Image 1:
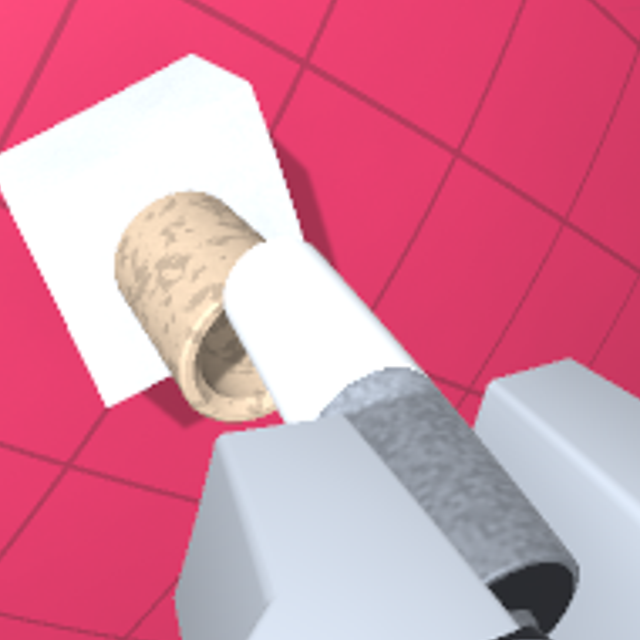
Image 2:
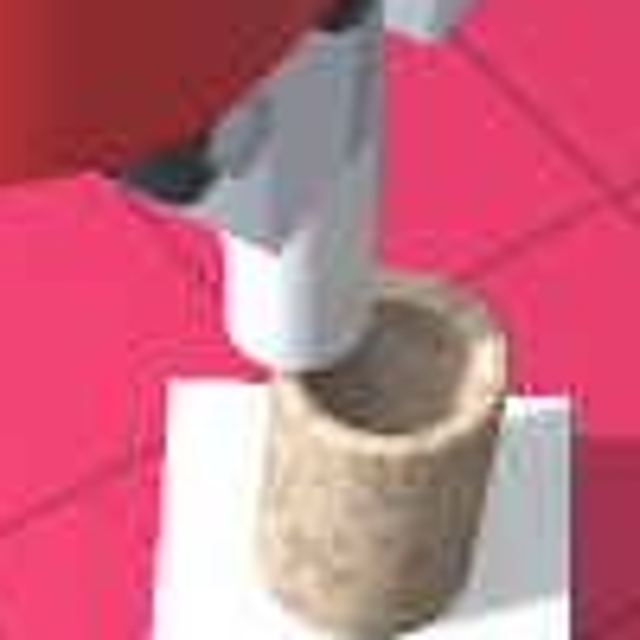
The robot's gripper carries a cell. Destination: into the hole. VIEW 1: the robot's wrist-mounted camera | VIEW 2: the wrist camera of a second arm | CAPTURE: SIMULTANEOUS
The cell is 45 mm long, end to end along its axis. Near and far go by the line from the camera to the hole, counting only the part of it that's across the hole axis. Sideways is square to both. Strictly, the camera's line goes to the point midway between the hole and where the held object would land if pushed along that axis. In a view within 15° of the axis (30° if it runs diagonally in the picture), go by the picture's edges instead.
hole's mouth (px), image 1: (260, 353)
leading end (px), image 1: (274, 287)
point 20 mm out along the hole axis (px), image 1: (357, 471)
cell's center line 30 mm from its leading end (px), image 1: (407, 482)
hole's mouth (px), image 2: (392, 357)
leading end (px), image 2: (298, 310)
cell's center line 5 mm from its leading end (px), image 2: (298, 272)
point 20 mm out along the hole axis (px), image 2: (421, 166)
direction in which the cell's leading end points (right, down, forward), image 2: [0.13, 0.38, 0.92]
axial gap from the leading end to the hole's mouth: 0.8 mm
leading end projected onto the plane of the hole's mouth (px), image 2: (297, 317)
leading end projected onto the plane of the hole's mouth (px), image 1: (271, 284)
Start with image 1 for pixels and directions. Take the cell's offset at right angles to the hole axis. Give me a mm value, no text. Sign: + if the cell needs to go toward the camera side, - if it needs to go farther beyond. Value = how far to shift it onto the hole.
-5.6
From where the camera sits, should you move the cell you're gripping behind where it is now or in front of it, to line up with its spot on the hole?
Behind
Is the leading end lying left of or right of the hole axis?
right
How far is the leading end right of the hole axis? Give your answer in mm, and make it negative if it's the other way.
5.2
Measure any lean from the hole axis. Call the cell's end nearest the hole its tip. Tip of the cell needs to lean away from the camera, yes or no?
No
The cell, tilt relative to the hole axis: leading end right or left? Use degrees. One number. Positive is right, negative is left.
5
